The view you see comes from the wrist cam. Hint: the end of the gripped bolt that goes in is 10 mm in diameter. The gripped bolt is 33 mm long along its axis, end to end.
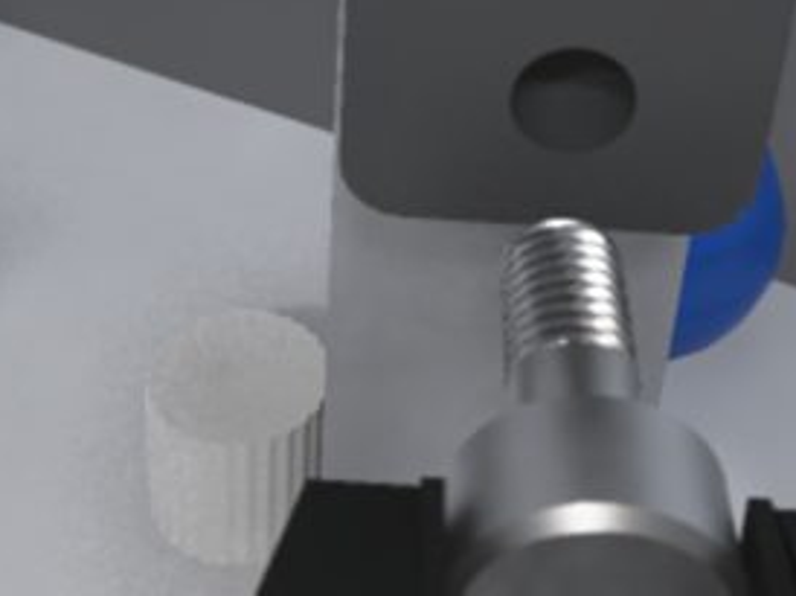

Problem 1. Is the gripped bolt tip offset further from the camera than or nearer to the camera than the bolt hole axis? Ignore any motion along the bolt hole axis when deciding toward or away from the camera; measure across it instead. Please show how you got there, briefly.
Tip at (561, 262), bolt hole at (573, 101)
Gap along the axis ≈ 6.5 mm
Pushed straight in, it lands at (556, 212)
Its miss has a component of 108.4 px further from the camera
Scale that way ≈ 9.74 px/mm
Offset = 108.4 / 9.74 = 11.1 mm
Final answer: Further

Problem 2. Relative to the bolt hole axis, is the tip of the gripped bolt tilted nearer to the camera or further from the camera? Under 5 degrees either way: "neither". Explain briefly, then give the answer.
Tip at (561, 262)
30 mm back along its center line: (591, 585)
If it were straight, that would be at (592, 585)
The difference has a component of 0.1 px nearer to the camera
At about 11.04 px/mm, that's 0.1 / 11.04 = 0.0 mm
Its back end leans asin(0.0 / 30) = 0° that way
Final answer: neither

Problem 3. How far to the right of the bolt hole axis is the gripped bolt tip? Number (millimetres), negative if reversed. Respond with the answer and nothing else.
-2.4
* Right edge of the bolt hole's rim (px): (636, 95)
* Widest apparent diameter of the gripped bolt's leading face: 118 px
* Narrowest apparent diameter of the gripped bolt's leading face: 92 px
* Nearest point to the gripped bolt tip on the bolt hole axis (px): (579, 148)
